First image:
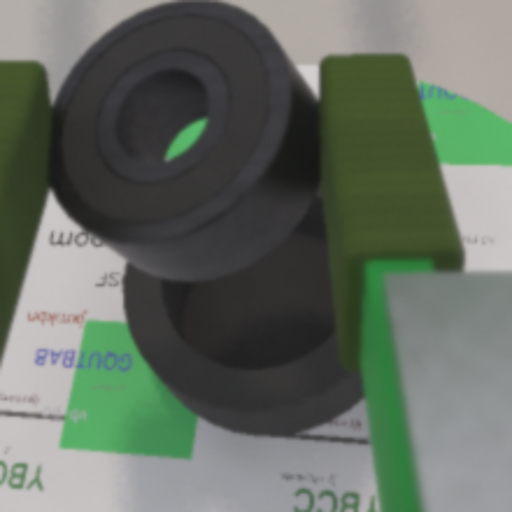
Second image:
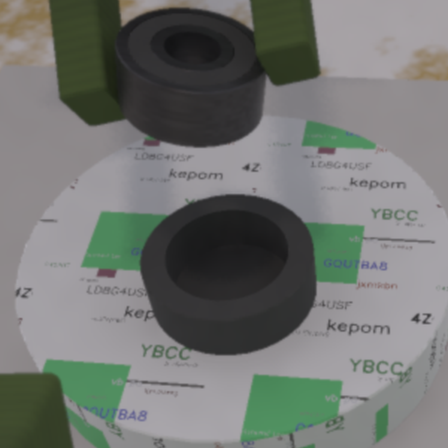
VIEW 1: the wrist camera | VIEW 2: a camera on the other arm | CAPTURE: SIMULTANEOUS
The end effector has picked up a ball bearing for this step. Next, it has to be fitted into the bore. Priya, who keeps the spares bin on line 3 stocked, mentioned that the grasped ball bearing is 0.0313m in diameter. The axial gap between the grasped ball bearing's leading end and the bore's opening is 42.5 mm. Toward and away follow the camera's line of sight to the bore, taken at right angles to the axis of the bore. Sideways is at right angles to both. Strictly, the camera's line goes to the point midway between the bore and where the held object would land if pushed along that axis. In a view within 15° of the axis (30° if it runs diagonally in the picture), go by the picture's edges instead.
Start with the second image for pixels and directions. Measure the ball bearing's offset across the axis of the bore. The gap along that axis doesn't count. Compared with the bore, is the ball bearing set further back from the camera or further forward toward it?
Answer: Further back

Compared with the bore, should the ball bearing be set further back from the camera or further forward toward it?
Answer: Further forward

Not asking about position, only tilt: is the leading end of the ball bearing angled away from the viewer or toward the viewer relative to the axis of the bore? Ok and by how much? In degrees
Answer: toward, 1 degree

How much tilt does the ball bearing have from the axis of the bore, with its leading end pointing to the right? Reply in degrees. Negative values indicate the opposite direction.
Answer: -11

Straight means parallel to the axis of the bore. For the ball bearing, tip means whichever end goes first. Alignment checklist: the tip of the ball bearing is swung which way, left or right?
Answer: left
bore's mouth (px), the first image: (258, 272)
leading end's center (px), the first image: (207, 160)
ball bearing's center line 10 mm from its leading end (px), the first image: (171, 125)
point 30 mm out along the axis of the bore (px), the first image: (217, 185)
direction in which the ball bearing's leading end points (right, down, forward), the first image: [0.36, 0.41, 0.84]
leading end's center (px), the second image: (191, 102)
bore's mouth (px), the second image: (226, 253)
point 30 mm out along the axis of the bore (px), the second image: (207, 158)
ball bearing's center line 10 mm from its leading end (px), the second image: (192, 59)
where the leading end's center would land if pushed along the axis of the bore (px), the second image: (221, 244)
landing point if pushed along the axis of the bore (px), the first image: (269, 290)

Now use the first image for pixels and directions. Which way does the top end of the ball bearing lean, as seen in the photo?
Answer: Left

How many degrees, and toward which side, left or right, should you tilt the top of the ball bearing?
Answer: 11 degrees, right
